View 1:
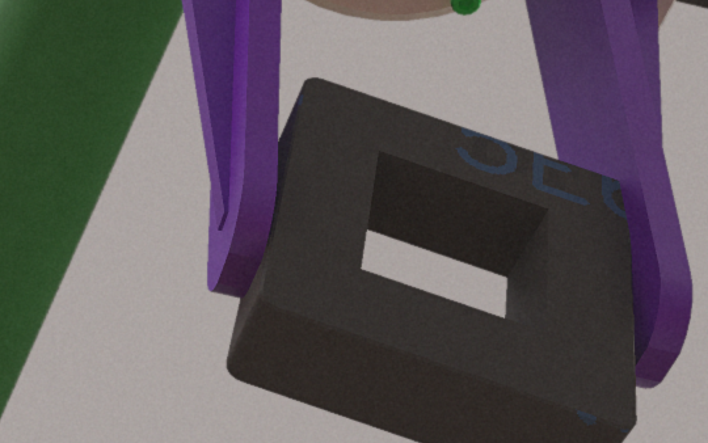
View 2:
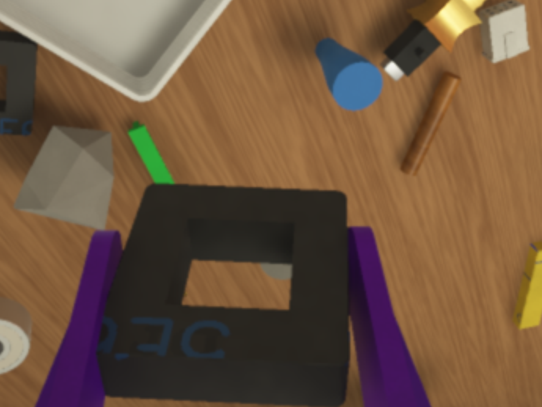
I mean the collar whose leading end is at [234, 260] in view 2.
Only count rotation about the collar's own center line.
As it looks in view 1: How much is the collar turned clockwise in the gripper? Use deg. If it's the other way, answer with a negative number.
7
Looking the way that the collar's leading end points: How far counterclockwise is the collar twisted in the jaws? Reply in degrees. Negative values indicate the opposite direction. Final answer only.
7
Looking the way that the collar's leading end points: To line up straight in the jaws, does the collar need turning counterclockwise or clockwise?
Clockwise
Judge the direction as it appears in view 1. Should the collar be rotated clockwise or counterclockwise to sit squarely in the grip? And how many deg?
7° counterclockwise
